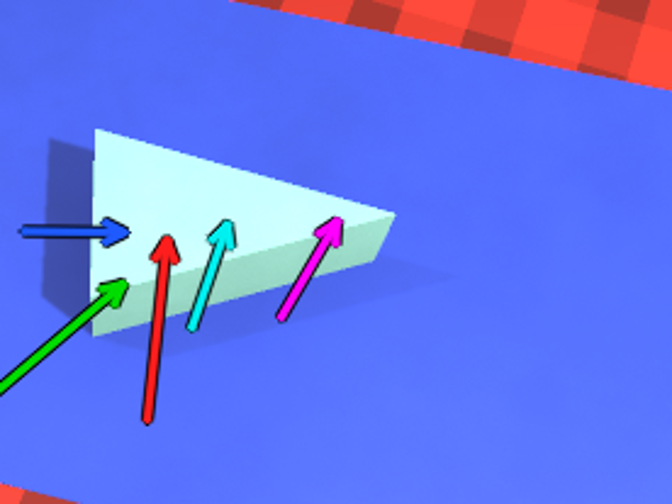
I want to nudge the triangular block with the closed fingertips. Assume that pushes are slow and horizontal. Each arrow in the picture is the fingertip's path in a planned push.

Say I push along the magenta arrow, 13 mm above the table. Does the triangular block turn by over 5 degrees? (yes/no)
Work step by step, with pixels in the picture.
The push goes from (281, 317) to (337, 221).
In the picture, it goes mostly up.
The center of mass is at (190, 236).
The push's line passes right of the center of mass.
Pushing up, right of the center of mass, turns it counterclockwise.
Answer: yes
